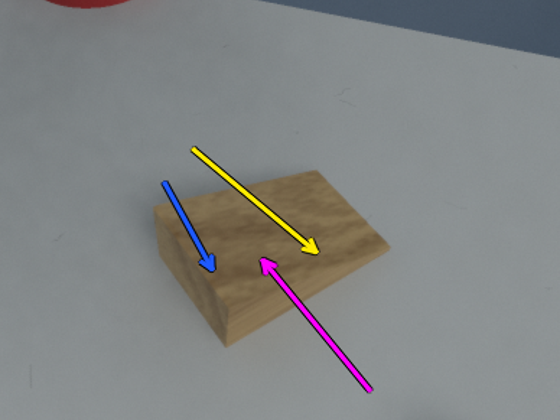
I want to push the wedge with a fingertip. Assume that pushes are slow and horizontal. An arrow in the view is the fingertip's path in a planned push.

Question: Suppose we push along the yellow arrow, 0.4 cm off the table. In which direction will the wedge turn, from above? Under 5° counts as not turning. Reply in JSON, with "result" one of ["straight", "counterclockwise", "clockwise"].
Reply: {"result": "clockwise"}
